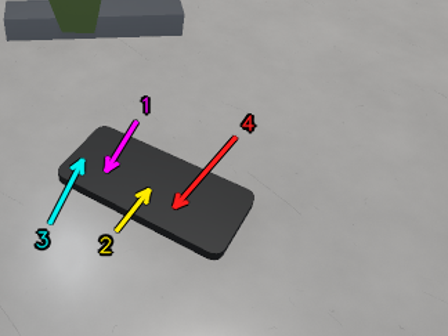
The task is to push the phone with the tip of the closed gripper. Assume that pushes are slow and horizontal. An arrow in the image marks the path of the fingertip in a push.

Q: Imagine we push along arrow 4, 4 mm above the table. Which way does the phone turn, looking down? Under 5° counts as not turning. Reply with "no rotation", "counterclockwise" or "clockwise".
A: clockwise
